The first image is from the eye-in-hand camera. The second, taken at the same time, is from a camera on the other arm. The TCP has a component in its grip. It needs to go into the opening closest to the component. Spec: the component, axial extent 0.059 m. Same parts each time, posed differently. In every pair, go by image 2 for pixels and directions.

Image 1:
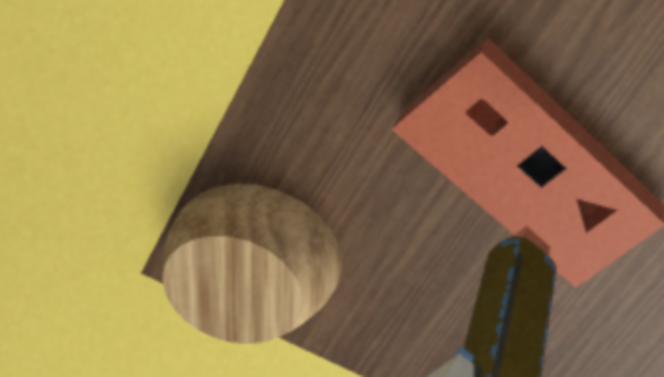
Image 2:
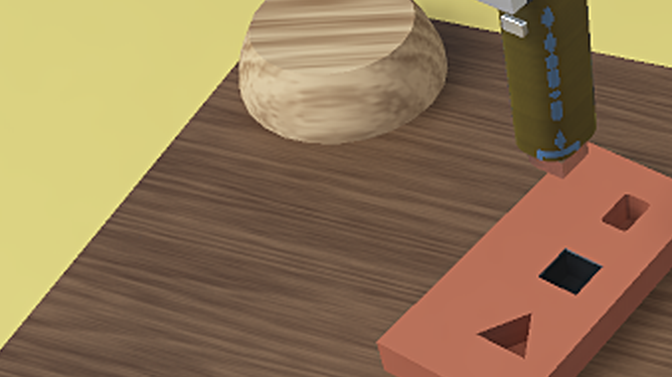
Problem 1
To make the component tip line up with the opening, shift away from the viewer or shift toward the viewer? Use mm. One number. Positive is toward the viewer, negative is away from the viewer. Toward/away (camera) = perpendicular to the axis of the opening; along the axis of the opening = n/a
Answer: 0.0
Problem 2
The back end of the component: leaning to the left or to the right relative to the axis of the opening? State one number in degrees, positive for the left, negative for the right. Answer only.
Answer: 0
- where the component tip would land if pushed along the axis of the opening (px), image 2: x=570, y=271
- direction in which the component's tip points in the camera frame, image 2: [0.01, 0.65, 0.76]

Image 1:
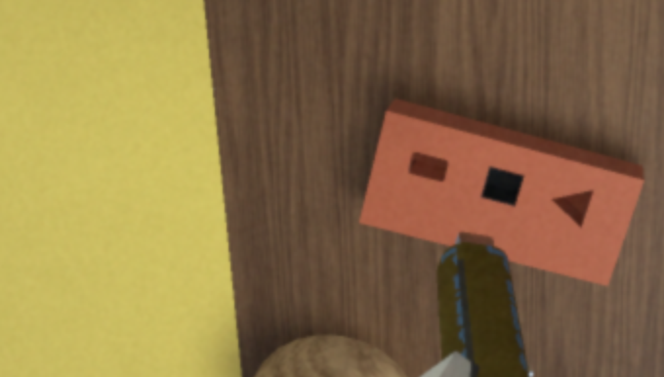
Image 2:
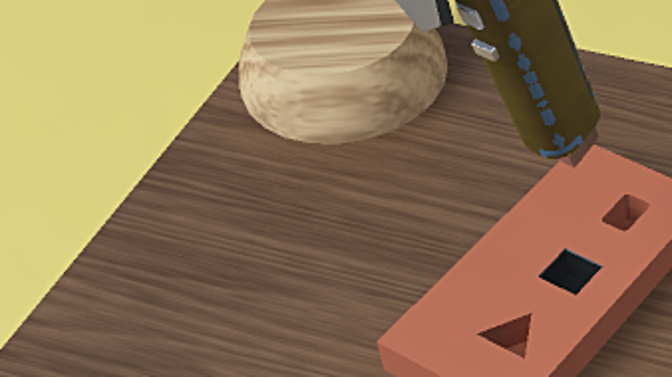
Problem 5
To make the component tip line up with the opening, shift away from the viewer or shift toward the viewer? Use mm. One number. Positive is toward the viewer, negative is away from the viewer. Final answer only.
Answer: 2.5
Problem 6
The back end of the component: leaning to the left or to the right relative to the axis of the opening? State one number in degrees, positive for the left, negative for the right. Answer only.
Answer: 12
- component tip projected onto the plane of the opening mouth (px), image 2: x=582, y=260
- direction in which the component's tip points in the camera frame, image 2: [0.19, 0.49, 0.85]
